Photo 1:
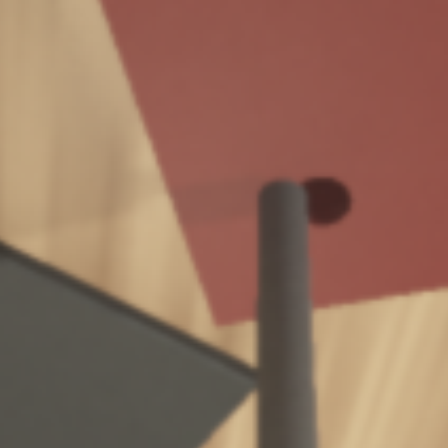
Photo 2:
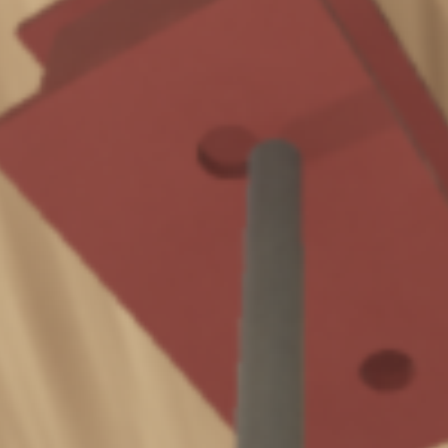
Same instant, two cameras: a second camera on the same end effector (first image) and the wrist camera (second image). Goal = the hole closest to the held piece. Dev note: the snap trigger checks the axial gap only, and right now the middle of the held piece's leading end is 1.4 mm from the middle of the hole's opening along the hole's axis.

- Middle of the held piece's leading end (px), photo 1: (282, 199)
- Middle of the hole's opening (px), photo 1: (321, 201)
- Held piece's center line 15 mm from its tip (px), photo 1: (284, 302)
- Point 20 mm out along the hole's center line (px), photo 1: (327, 344)
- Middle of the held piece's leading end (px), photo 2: (275, 161)
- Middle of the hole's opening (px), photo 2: (230, 152)
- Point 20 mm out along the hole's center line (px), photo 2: (222, 301)
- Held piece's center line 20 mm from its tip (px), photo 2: (272, 316)
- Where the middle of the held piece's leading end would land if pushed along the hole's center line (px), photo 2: (275, 152)
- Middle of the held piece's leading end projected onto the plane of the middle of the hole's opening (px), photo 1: (282, 191)

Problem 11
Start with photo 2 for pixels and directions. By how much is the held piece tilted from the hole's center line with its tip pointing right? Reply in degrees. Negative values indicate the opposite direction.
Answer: 1
